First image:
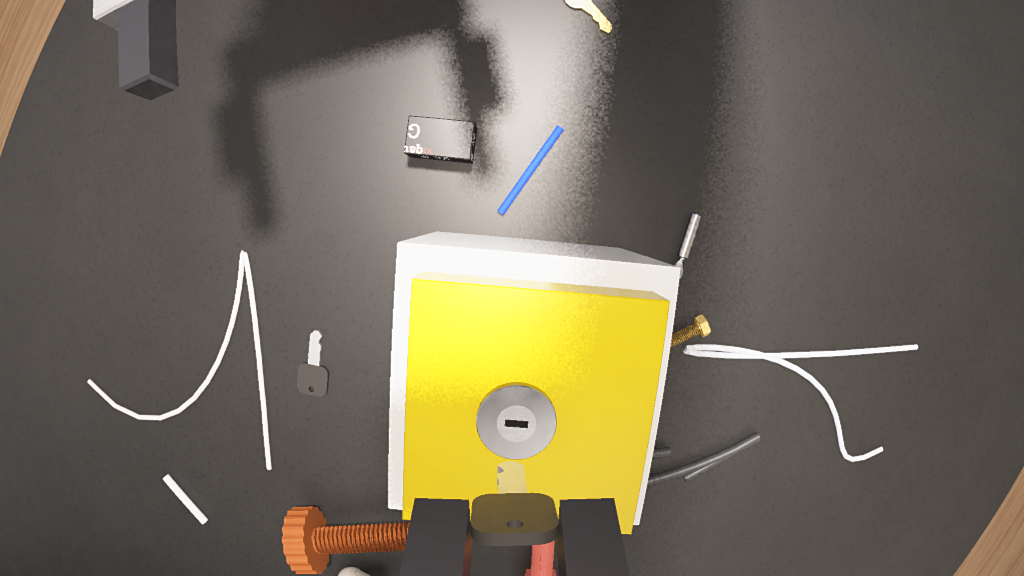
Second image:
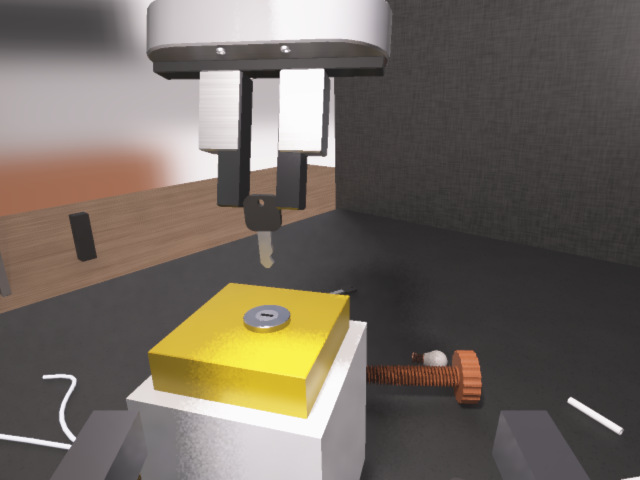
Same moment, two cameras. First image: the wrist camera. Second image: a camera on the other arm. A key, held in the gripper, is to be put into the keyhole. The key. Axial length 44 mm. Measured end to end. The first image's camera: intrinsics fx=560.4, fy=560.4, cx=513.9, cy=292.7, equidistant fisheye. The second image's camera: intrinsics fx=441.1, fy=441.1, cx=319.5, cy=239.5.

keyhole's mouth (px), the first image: (516,423)
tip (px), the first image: (509,464)
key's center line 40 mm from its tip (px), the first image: (515,531)
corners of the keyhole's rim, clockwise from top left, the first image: (505,419), (528,421), (527,428), (504,426)
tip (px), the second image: (268,266)
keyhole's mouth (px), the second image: (266,315)
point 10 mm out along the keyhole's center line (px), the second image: (265,300)
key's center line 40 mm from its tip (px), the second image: (261,201)
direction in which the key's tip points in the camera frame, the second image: [0.05, 0.94, 0.34]
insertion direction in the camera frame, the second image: [0.02, 0.95, 0.32]
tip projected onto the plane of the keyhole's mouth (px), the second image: (271,314)
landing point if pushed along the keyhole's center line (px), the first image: (509,426)
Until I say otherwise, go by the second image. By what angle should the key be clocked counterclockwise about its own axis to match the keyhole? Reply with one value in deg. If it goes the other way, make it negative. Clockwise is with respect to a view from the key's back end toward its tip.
-5
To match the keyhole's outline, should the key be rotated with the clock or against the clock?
with
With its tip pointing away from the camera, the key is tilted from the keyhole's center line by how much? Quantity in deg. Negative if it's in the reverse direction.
1
